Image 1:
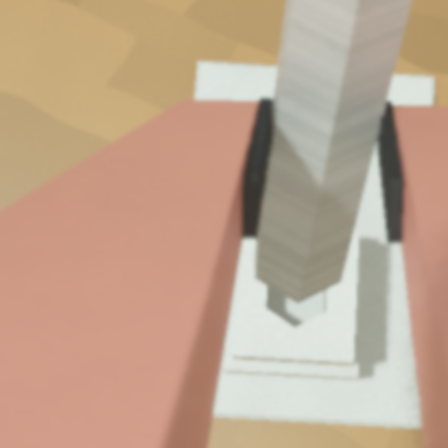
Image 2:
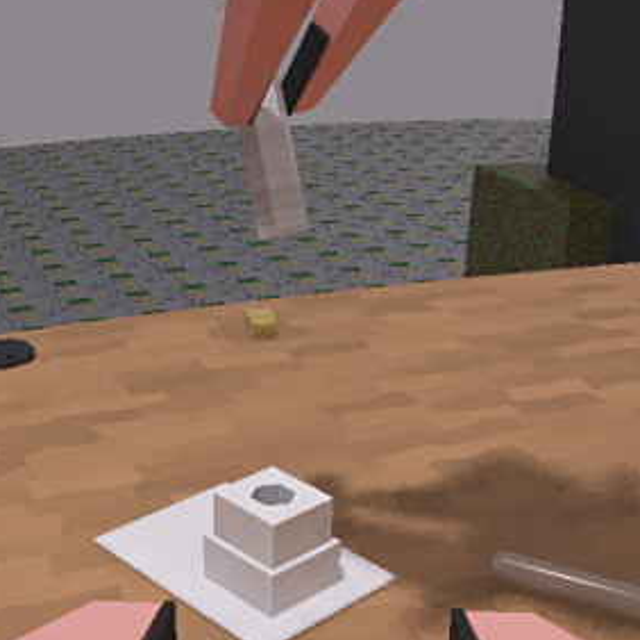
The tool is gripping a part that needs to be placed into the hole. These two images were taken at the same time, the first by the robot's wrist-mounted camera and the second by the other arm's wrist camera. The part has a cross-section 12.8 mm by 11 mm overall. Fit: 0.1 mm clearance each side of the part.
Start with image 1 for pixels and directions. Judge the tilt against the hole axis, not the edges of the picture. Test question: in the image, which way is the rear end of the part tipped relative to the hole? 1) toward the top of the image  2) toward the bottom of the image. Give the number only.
1

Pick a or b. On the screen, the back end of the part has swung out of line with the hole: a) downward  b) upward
b
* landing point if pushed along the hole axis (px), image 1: (284, 312)
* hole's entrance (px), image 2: (273, 494)

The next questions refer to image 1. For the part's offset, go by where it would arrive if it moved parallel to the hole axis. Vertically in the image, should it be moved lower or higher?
Higher

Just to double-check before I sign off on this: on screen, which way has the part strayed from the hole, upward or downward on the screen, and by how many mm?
Downward, 4 mm

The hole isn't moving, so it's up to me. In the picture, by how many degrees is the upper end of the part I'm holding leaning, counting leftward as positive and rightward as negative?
-3°
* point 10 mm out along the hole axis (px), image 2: (273, 462)
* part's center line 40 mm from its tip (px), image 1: (333, 69)
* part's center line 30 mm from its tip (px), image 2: (260, 115)
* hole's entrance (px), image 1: (296, 291)
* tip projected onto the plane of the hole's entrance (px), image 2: (277, 502)
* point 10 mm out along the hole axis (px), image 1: (298, 285)
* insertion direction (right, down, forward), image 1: [-0.06, 0.35, 0.94]
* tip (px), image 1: (297, 258)
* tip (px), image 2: (285, 235)

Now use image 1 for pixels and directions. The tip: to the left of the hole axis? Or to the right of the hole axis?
left

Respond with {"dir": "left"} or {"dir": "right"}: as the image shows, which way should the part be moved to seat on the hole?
{"dir": "right"}
